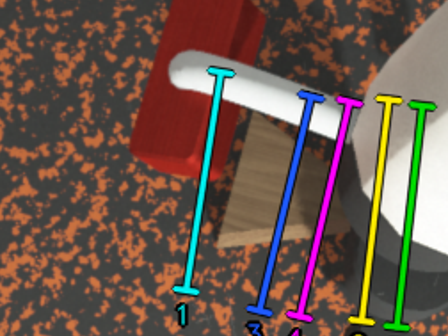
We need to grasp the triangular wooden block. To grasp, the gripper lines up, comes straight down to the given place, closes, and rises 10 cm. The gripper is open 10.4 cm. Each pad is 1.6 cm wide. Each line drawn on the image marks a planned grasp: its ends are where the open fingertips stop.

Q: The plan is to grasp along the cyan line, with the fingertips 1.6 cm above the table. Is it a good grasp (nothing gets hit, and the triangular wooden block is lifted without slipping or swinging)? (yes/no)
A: no
